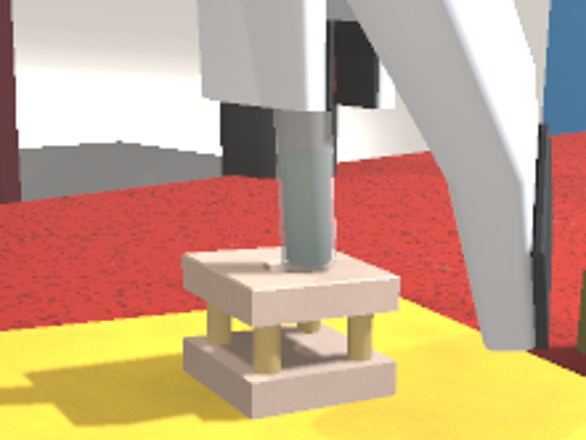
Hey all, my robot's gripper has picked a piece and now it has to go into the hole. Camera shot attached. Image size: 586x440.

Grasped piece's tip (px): (309, 265)
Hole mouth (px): (293, 266)
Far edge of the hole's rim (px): (293, 260)
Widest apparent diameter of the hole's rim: 58 px
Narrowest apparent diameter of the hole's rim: 12 px
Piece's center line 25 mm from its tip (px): (304, 140)
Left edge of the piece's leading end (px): (284, 266)
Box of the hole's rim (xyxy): [264, 260, 321, 272]
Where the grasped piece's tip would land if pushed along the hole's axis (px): (309, 268)
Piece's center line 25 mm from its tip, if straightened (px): (311, 139)

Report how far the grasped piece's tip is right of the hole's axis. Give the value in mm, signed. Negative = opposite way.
3.1

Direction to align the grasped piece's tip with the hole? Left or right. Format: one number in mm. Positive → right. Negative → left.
-3.1

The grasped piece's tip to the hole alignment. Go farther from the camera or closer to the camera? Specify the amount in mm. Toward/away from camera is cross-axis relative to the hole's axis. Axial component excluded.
Can't tell exactly from this view: probably between 7.0 mm closer and 3.0 mm farther. I'd look again from closer, or from another side.

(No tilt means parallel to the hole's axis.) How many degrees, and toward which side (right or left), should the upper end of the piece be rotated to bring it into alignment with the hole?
3° to the right

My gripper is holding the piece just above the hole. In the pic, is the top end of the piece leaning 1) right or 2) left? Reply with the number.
2
